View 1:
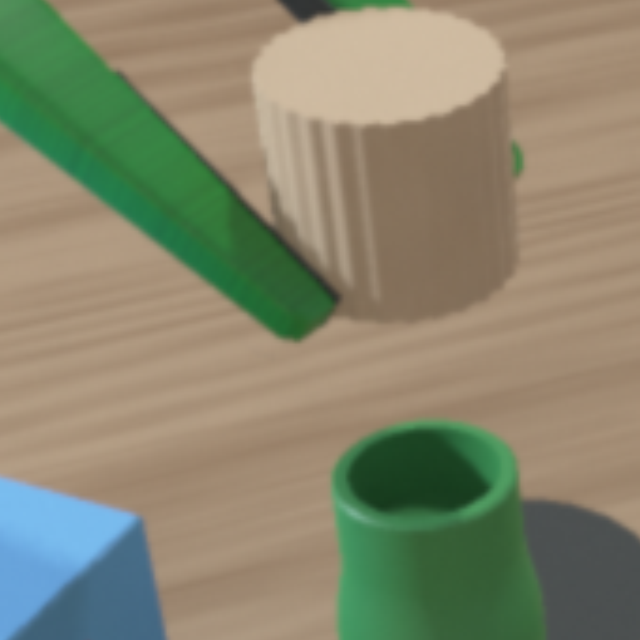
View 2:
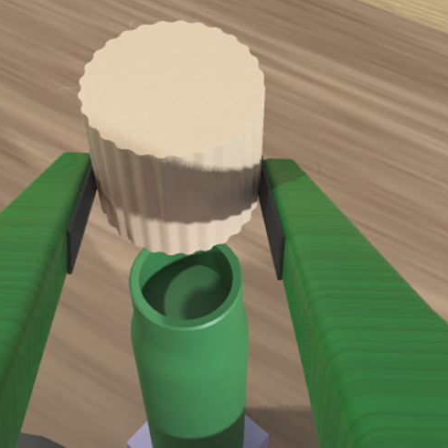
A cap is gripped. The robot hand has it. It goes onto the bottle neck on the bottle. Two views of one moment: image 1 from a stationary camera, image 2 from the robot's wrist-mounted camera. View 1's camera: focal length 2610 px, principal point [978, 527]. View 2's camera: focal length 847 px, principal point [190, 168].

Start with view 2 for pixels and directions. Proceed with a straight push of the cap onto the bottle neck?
Yes. It's lined up and straight, so guide it straight on.
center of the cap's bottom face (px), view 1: [401, 259]
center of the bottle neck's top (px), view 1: [424, 471]
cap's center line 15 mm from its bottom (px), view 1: [390, 156]
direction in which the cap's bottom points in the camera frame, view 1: [-0.04, 0.79, 0.61]
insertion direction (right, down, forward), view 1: [-0.04, 0.79, 0.61]
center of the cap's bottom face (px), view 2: [179, 186]
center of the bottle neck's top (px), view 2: [185, 277]
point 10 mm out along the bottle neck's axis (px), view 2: [184, 253]
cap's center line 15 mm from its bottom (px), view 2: [175, 135]
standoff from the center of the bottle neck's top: 33.8 mm
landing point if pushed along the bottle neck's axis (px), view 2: [185, 277]
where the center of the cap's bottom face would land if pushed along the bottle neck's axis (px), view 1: [425, 471]

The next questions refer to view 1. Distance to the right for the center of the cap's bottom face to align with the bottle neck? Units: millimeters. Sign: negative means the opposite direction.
-0.1

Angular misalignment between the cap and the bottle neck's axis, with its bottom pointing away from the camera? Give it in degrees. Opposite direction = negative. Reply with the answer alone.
0.0

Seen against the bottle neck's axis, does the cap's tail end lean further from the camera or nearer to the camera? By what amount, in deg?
0.0 deg
